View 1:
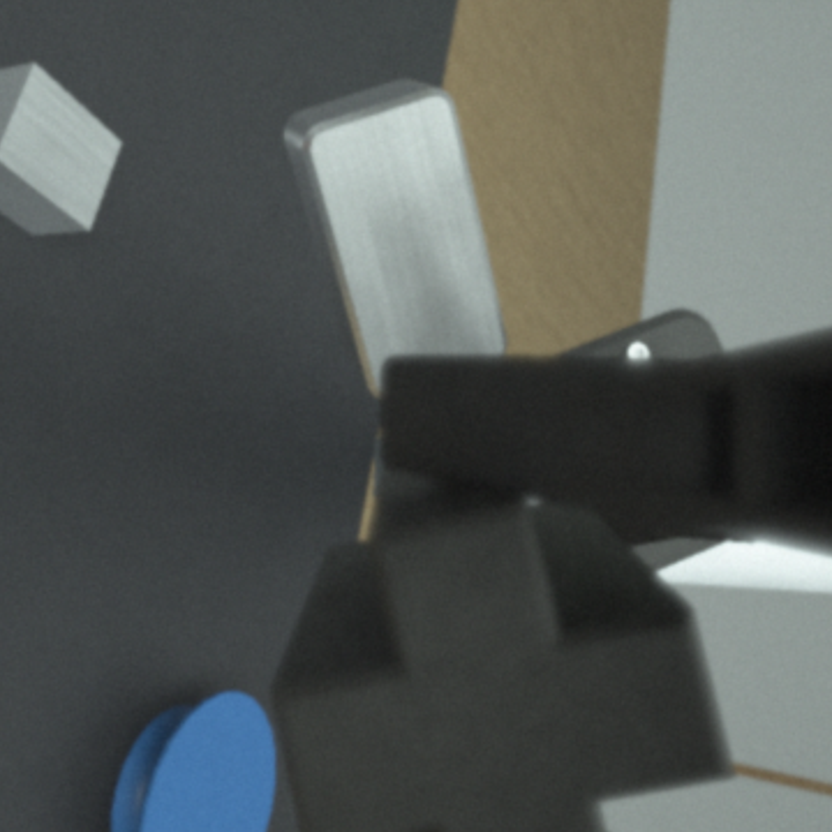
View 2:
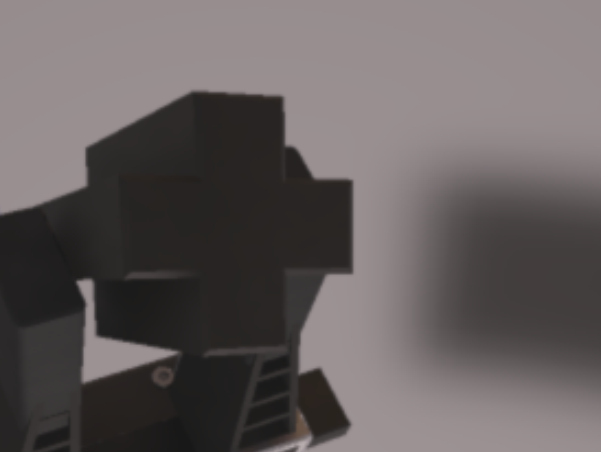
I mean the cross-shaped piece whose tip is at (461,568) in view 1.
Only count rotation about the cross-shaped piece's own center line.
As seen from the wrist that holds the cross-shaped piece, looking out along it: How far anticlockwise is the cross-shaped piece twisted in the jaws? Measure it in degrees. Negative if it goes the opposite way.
13
